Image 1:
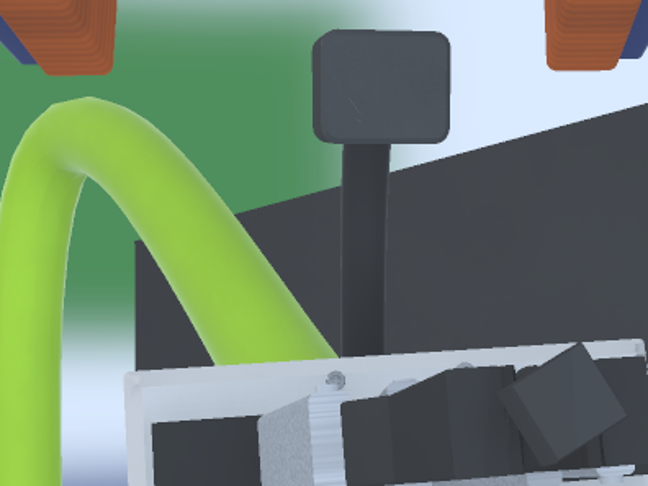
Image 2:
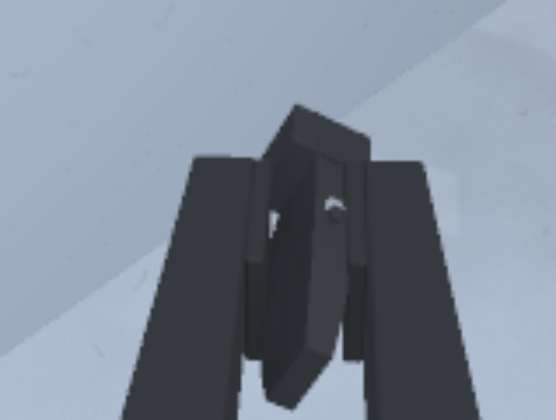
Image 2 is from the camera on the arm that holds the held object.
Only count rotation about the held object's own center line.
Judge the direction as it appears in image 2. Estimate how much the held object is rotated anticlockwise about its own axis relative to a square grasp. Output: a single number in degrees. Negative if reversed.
-26

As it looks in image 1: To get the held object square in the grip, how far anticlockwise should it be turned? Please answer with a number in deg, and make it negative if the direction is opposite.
-26
